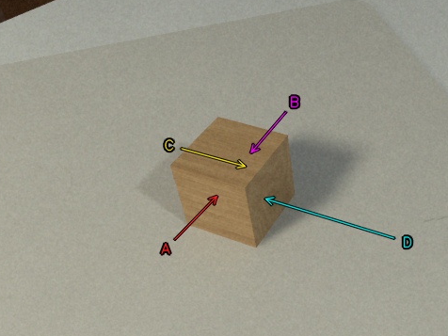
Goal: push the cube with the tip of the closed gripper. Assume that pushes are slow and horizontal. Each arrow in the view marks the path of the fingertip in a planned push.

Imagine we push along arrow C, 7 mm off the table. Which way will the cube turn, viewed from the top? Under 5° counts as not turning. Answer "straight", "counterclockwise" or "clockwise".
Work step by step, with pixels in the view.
The push goes from (181, 148) to (245, 166).
In the view, it goes mostly right.
The center of mass is at (236, 180). Projected to the push's height, it's at (239, 194).
The push's line passes above the center of mass.
Pushing right, above the center of mass, turns it clockwise.
Answer: clockwise
